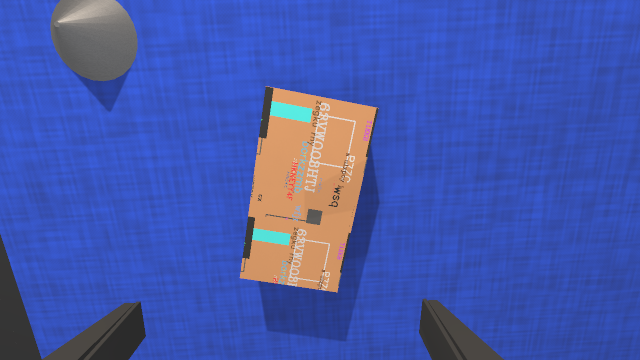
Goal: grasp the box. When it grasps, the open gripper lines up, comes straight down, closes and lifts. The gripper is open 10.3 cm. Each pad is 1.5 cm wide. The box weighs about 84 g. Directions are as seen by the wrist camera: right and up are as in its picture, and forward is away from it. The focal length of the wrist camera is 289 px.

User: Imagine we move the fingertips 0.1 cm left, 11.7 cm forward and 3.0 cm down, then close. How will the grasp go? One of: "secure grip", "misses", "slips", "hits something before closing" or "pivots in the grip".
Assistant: misses
